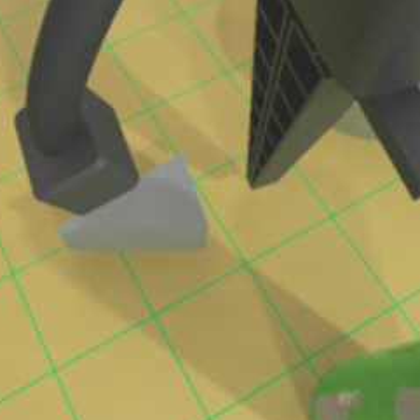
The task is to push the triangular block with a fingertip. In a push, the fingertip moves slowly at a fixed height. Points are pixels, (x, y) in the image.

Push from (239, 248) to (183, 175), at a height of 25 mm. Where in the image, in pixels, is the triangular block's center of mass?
(151, 214)

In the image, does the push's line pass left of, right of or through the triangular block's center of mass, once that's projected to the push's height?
Right of it

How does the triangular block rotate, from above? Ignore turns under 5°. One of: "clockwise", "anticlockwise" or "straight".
anticlockwise
